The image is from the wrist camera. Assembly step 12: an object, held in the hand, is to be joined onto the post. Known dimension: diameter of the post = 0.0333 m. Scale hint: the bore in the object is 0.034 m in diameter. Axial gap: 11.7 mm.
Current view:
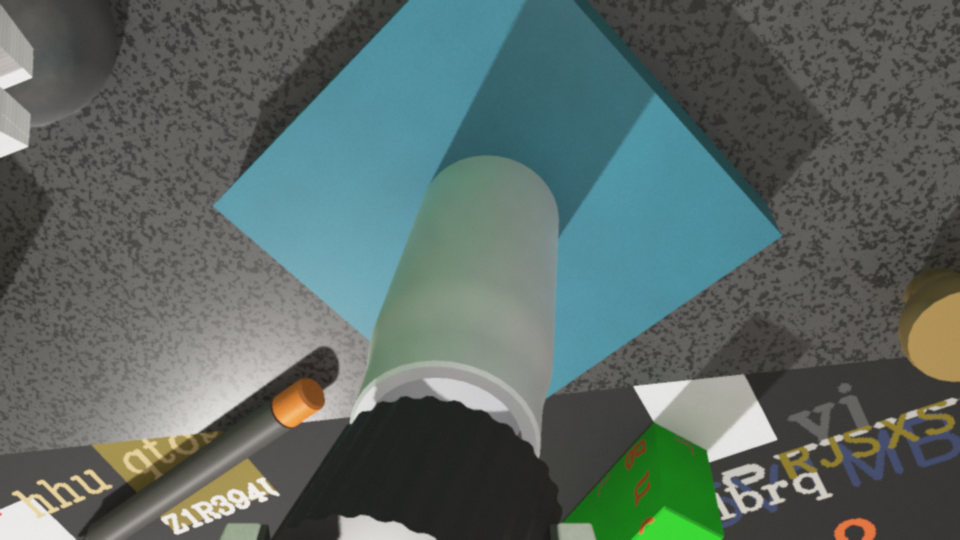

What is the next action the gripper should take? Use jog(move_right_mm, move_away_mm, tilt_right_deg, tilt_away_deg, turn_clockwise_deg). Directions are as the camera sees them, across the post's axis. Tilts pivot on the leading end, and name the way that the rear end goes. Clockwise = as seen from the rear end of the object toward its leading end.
jog(-1.7, -0.7, 10, 1, 0)
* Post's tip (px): [443, 442]
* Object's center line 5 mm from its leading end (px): [433, 517]
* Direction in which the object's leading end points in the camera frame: [0.26, -0.43, 0.86]
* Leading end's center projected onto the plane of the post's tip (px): [452, 447]
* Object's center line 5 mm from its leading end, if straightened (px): [438, 519]
